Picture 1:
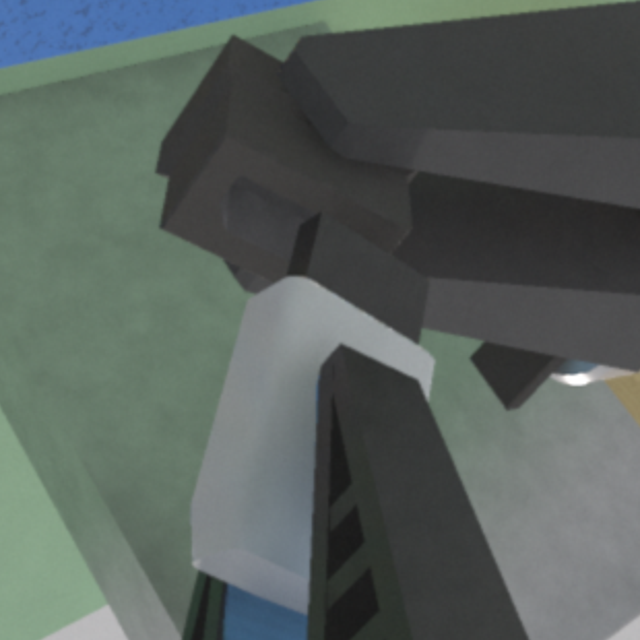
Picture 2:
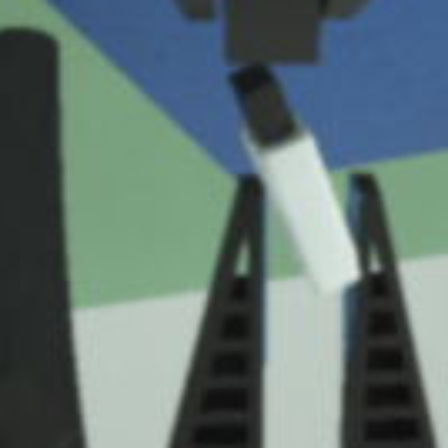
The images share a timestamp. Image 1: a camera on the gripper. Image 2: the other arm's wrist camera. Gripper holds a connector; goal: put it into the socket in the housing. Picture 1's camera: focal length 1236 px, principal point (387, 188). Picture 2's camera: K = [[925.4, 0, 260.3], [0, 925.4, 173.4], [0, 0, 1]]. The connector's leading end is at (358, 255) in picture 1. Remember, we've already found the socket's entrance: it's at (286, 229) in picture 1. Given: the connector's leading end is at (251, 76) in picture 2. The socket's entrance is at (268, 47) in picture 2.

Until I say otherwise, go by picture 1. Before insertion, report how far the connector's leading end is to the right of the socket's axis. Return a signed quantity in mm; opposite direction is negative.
9
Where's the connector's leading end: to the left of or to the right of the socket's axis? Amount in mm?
Right, 9 mm
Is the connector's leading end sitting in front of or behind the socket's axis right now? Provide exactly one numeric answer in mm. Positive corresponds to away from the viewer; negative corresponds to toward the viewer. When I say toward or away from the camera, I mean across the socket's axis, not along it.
2
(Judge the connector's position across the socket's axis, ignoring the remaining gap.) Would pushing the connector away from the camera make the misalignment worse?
Yes
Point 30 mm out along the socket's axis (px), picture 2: (267, 188)
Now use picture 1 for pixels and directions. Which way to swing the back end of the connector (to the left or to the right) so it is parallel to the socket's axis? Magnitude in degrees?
Right, 11 deg
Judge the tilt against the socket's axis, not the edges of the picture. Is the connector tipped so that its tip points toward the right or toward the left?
Its tip points toward the right.
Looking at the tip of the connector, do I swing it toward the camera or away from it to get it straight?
Away
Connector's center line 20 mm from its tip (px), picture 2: (288, 168)
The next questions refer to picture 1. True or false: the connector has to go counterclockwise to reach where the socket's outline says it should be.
True.
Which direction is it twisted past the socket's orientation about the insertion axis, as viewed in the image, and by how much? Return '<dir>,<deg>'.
clockwise,8
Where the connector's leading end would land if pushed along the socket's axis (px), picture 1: (357, 239)
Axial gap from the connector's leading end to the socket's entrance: 3 mm
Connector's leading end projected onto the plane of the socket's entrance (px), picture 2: (251, 58)
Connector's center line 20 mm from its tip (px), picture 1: (328, 393)
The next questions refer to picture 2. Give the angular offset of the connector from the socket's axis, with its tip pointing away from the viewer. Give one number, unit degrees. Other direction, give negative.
-1
